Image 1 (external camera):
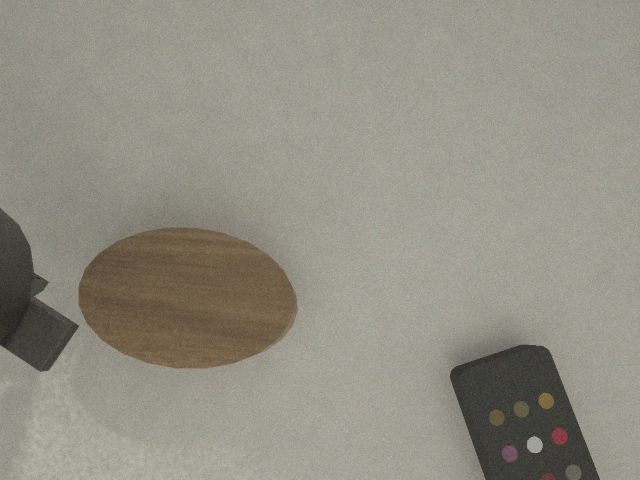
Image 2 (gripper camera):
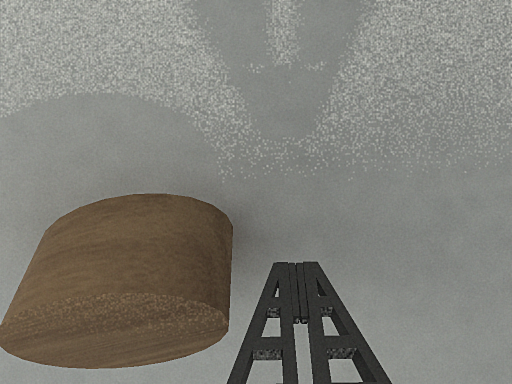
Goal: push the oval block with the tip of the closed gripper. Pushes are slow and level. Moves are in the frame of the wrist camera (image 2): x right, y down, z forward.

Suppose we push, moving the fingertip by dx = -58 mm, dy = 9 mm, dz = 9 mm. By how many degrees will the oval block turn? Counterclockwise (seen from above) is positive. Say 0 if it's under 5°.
22

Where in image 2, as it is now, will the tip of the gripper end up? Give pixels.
(120, 286)
